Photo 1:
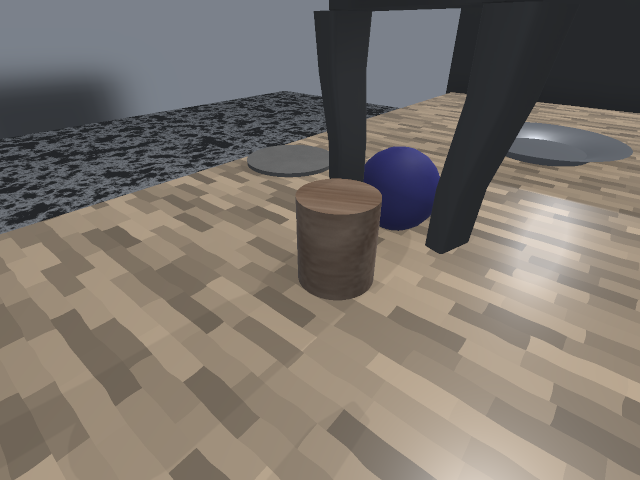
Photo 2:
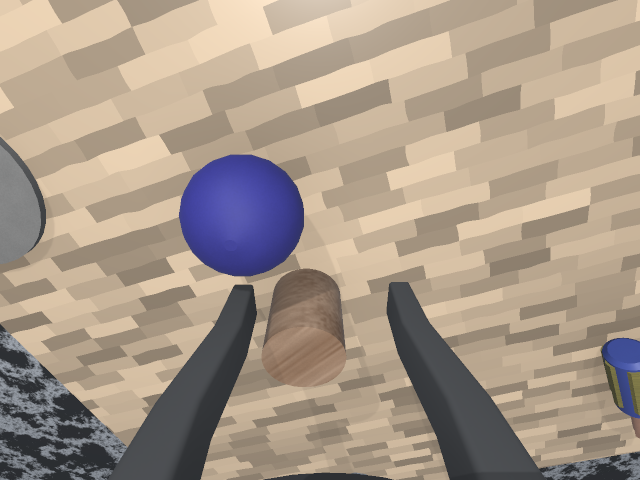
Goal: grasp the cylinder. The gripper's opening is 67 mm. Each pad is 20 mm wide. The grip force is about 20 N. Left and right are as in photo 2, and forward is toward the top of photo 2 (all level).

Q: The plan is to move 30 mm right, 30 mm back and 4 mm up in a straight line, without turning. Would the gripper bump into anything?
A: Yes
